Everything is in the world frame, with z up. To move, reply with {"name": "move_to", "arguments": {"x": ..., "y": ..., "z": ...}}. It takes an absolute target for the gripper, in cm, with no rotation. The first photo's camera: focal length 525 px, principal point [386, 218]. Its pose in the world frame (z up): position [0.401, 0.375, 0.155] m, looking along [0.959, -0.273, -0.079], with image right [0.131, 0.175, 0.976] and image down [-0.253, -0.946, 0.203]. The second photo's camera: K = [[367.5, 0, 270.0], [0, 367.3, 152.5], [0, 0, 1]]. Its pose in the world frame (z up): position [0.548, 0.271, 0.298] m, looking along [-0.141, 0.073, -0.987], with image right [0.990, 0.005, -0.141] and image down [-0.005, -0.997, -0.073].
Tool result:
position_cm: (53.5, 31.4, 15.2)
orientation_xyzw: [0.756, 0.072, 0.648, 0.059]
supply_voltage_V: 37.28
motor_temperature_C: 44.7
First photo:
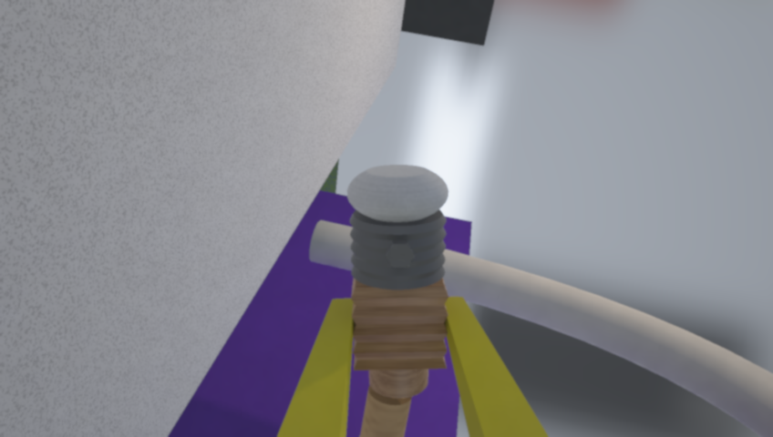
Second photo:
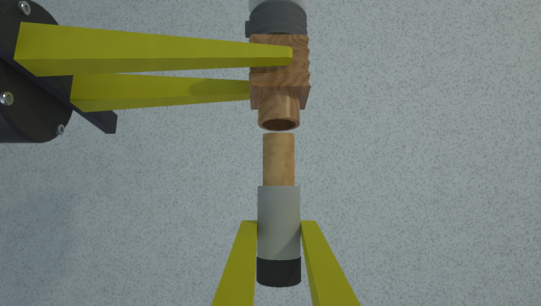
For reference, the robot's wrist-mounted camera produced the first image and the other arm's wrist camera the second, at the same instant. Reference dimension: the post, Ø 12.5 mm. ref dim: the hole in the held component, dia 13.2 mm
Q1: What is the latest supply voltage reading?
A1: 37.28 V
